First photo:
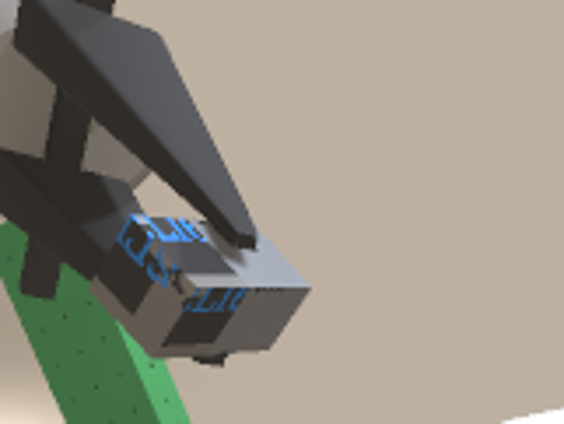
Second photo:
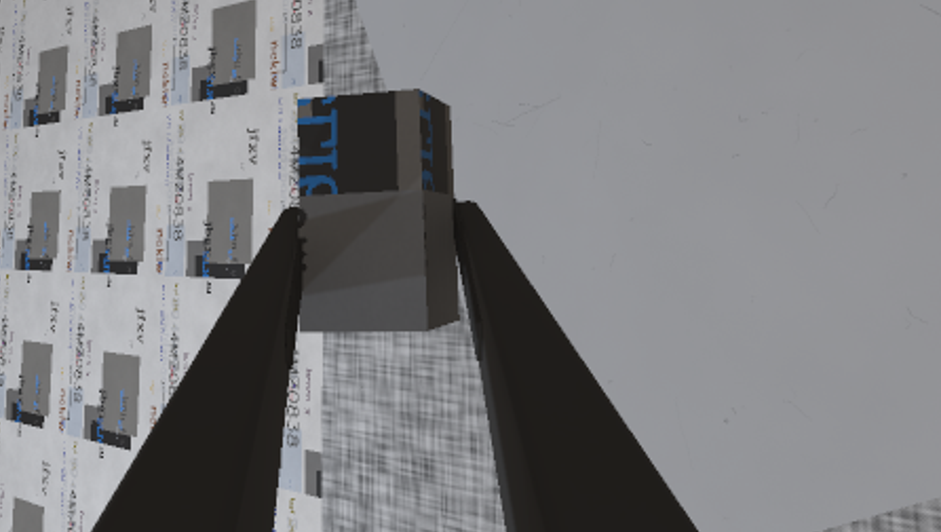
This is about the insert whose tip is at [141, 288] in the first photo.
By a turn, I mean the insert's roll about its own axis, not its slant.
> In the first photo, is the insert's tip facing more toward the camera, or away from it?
toward

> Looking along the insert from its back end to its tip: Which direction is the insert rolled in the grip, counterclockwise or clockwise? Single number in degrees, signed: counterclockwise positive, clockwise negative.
18

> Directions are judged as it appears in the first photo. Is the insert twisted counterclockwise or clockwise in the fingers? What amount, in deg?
clockwise, 18°

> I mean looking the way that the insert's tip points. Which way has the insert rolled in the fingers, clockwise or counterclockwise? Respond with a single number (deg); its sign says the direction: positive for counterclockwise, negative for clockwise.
18

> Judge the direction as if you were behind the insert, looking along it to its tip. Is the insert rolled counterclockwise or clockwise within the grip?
counterclockwise
